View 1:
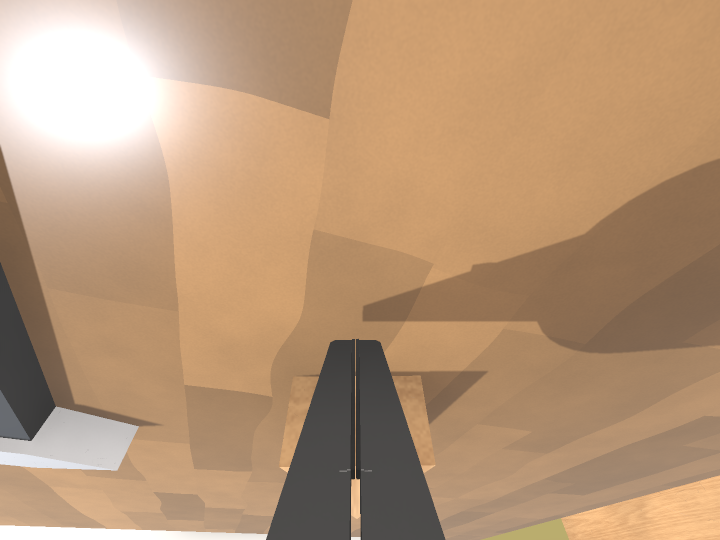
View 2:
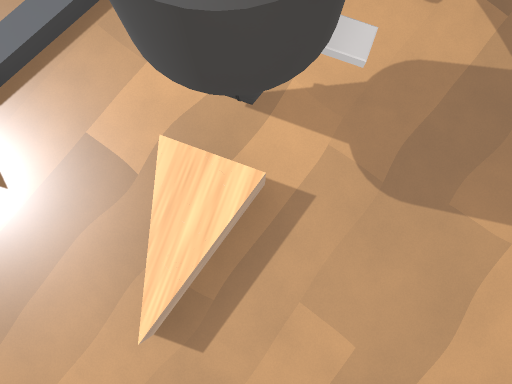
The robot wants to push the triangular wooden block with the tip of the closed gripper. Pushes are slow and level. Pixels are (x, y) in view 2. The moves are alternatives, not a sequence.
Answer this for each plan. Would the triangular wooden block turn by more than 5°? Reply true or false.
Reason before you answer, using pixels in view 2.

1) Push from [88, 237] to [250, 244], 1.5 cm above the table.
Center of mass: [193, 218]
Looking along the push, its line passes 1.2 cm right of the center of mass.
Pushing on the right turns it counterclockwise.
Answer: true

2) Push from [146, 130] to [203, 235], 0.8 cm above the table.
Center of mass: [193, 218]
The line of the push goes through the center of mass.
The fingertip meets that side 57° from head-on, so it slides along it, and the force ends up left of the center of mass.
That turns it clockwise.
Answer: true

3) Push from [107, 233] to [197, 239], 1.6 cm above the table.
Center of mass: [193, 218]
Looking along the push, its line passes 1.1 cm right of the center of mass.
Pushing on the right turns it counterclockwise.
Answer: true

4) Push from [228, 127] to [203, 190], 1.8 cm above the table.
Center of mass: [193, 218]
The line of the push goes through the center of mass.
That leaves almost no lever to turn it.
Answer: false

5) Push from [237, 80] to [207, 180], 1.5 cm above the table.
Center of mass: [193, 218]
Looking along the push, its line passes 0.1 cm left of the center of mass.
That leaves almost no lever to turn it.
Answer: false

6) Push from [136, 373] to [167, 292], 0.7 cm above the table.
Center of mass: [193, 218]
The line of the push goes through the center of mass.
That leaves almost no lever to turn it.
Answer: false
